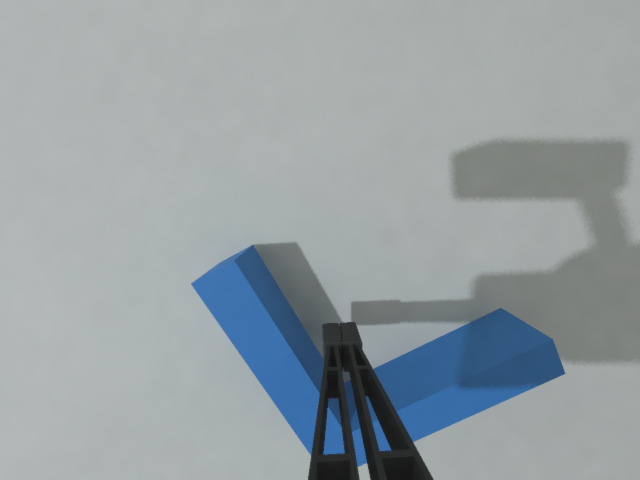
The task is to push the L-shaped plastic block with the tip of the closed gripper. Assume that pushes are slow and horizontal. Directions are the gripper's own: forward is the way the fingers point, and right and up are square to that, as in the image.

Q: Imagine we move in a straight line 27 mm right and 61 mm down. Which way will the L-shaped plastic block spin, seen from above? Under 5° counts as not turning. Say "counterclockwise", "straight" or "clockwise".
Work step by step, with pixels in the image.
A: The push goes from (339, 336) to (389, 431).
In the image, it goes mostly down.
The center of mass is at (360, 369). Projected to the push's height, it's at (362, 378).
The push's line passes through the center of mass.
Pushing down, through the center of mass, slides it with almost no turn.
Answer: straight

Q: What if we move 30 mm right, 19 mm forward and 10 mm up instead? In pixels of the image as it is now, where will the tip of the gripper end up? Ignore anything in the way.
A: (386, 298)
